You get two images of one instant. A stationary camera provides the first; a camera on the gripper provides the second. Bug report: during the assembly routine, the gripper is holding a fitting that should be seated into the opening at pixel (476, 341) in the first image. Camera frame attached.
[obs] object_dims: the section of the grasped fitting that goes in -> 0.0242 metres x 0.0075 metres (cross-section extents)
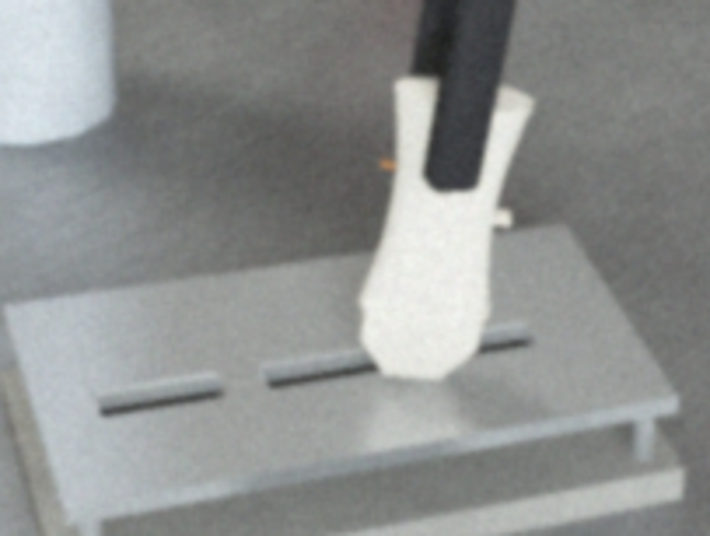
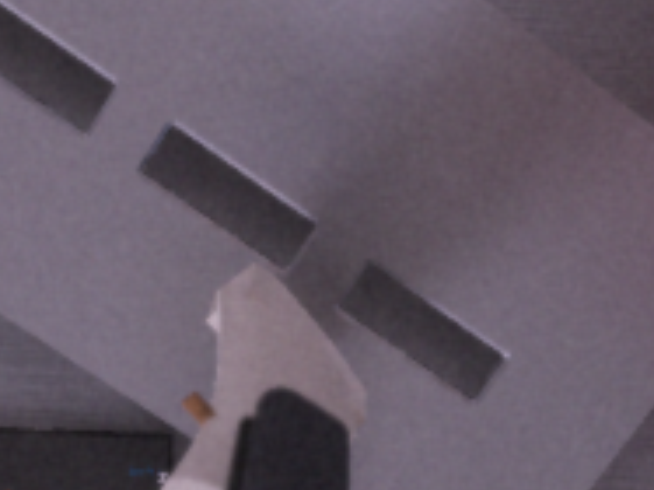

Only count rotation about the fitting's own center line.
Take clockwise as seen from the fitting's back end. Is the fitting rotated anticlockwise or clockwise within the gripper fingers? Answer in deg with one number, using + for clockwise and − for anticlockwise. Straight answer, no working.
16

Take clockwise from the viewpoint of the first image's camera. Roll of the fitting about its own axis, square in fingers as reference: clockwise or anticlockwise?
clockwise
